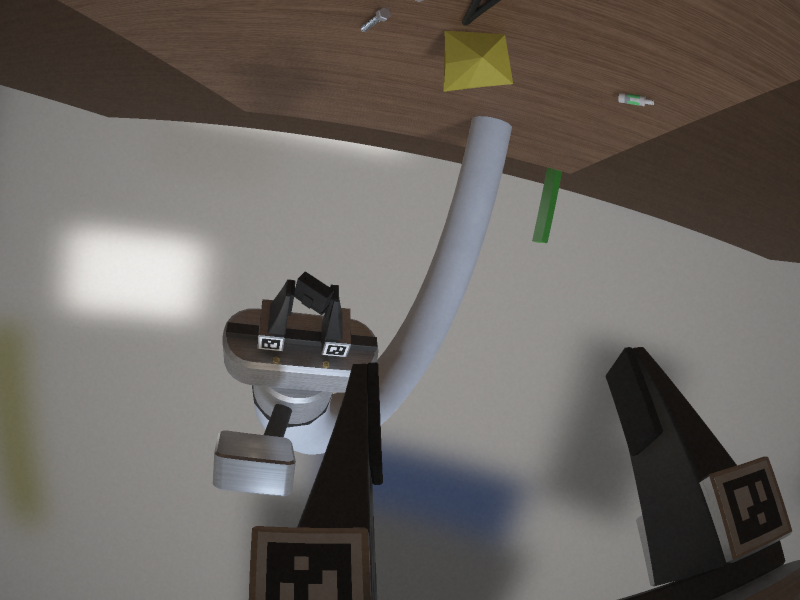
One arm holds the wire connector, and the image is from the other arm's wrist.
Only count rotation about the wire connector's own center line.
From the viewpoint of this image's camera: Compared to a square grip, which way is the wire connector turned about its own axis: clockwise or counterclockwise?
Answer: clockwise
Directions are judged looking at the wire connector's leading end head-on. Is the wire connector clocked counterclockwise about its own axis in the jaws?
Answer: no
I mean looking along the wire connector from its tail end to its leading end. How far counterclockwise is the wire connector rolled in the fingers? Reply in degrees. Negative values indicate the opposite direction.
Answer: +32
